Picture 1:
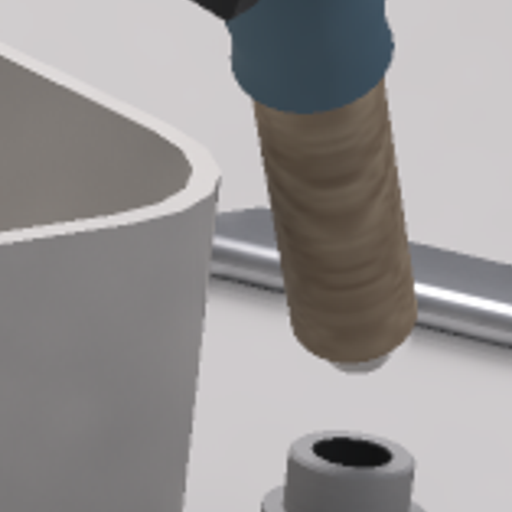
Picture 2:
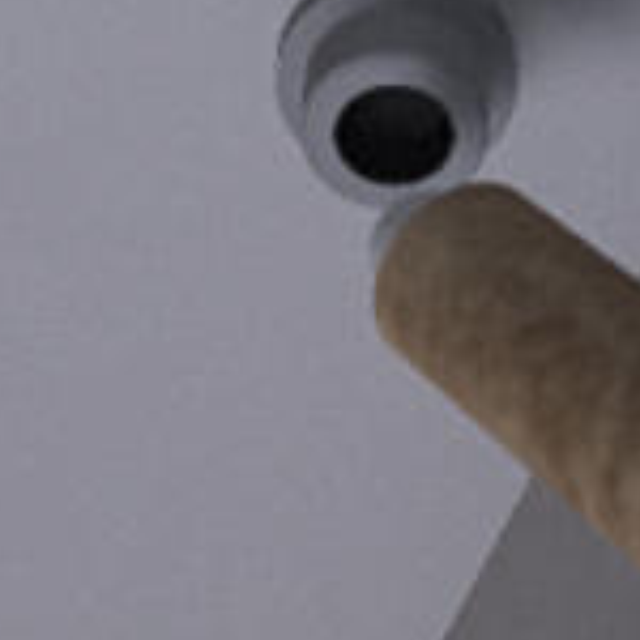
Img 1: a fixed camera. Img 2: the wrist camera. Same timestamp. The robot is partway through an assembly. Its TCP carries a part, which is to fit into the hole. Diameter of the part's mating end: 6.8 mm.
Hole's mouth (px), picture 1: (352, 452)
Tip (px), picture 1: (359, 348)
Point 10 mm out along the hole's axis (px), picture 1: (364, 356)
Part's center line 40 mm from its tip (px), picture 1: (315, 74)
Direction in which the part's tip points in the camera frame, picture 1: [0.23, 0.62, 0.75]
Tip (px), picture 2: (414, 237)
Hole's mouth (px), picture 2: (394, 136)
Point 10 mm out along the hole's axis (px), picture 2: (390, 226)
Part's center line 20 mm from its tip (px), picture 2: (605, 390)
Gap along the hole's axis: 11.3 mm
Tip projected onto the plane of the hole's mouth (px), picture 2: (416, 135)
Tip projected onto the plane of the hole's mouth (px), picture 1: (346, 456)
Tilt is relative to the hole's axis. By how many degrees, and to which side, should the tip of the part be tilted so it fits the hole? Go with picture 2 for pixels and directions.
32.6° to the right
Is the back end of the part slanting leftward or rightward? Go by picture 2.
It slants rightward.
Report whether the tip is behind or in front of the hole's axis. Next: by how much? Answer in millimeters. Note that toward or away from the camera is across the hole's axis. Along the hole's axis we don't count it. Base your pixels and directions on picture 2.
In front, 0.1 mm
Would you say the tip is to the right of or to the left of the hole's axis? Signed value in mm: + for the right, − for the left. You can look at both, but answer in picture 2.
1.4
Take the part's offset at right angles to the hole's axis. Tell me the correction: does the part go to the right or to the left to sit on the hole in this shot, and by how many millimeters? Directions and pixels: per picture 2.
To the left, 1.4 millimeters
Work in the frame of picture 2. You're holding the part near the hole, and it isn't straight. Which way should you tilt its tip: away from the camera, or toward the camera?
toward
